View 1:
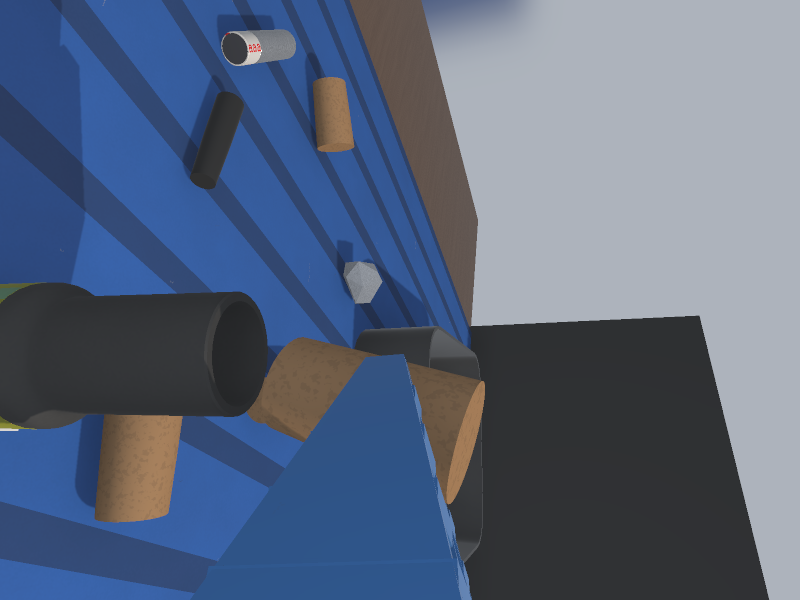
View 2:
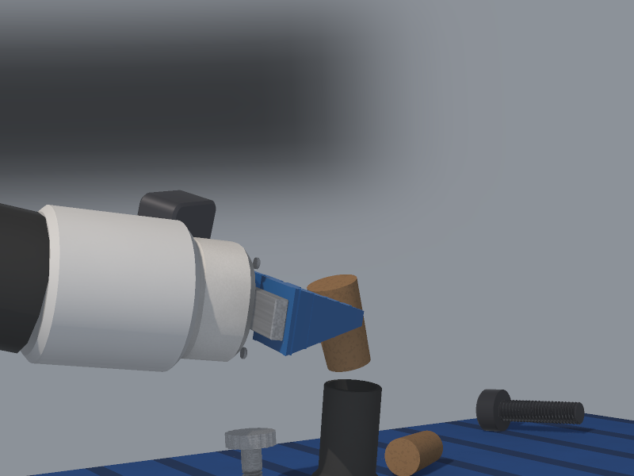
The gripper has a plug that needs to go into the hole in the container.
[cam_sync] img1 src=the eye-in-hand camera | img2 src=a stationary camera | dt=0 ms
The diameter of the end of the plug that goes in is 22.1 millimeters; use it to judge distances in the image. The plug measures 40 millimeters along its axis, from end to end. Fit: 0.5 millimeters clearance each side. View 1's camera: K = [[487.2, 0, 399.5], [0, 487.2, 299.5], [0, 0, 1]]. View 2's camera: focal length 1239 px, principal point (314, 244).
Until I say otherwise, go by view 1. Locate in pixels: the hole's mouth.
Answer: (241, 353)
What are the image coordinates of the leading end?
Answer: (291, 382)
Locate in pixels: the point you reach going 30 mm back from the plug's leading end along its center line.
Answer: (420, 425)
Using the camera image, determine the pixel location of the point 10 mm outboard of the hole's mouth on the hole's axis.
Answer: (283, 353)
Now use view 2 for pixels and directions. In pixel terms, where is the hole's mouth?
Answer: (353, 385)
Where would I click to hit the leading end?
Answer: (349, 363)
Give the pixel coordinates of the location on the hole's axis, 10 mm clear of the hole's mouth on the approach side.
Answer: (354, 364)
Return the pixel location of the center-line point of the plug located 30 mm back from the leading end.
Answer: (336, 302)
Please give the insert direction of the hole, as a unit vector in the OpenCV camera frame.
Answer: [-0.07, 0.99, 0.10]
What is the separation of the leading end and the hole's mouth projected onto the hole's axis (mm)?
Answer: 11 mm
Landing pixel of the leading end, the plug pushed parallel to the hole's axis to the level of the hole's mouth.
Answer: (347, 387)
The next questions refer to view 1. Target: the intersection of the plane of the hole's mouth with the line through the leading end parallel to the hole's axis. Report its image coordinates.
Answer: (242, 382)
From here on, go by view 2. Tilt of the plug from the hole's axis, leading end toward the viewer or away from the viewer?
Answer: Away
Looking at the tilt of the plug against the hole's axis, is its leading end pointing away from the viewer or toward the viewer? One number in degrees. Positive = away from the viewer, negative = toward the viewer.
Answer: 9
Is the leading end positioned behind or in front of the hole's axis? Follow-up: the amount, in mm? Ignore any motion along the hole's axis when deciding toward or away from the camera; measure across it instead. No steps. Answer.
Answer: In front, 6 mm
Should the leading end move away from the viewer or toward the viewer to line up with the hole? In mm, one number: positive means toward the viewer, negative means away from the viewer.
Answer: -6
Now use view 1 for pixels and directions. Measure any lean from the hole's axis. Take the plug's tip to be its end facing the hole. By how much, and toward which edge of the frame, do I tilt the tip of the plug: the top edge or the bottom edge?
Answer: 15° toward the bottom edge
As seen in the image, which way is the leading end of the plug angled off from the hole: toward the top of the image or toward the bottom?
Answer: top
